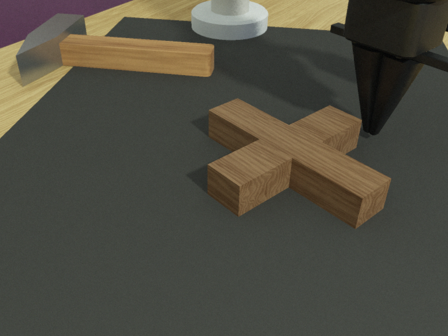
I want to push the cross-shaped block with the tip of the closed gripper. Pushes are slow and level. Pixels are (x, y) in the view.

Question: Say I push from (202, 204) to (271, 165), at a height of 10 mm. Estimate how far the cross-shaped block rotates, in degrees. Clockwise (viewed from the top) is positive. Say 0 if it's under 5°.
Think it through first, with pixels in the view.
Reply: In the view, it goes mostly right.
The center of mass is at (288, 155).
The push's line passes through the center of mass.
Pushing right, through the center of mass, slides it with almost no turn.
Answer: 0
